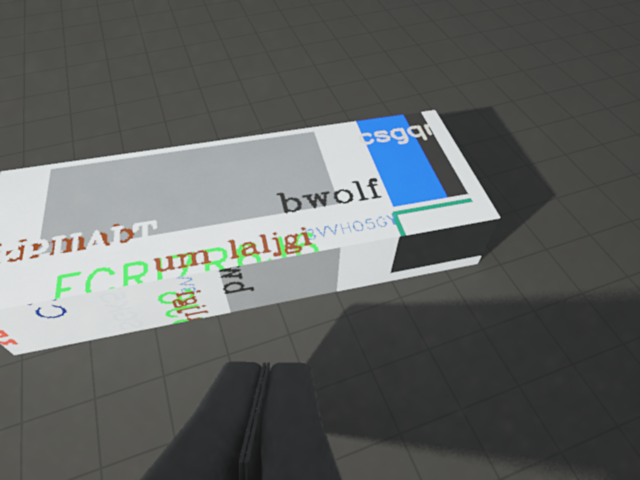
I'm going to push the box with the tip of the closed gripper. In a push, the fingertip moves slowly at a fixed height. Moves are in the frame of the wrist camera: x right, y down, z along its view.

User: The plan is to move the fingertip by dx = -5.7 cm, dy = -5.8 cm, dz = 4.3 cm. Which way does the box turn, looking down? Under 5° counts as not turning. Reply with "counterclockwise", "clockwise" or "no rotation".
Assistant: clockwise
